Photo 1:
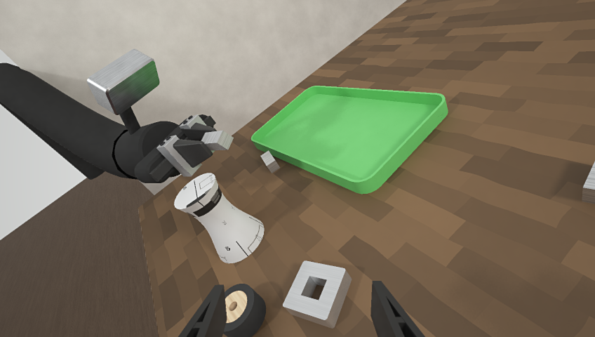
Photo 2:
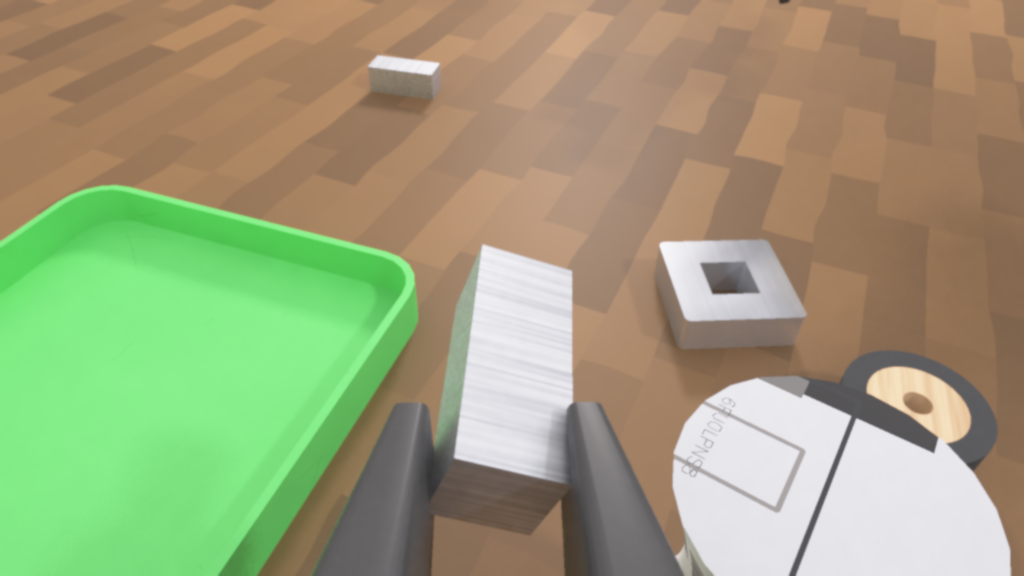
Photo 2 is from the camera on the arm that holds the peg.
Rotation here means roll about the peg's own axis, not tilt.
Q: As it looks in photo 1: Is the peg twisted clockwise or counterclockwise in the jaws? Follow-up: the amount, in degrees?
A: 18° counterclockwise
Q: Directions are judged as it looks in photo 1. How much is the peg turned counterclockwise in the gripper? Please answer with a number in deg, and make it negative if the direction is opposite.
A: 18
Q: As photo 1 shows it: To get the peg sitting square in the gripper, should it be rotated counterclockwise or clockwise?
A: clockwise
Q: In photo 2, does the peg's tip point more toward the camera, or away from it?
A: away
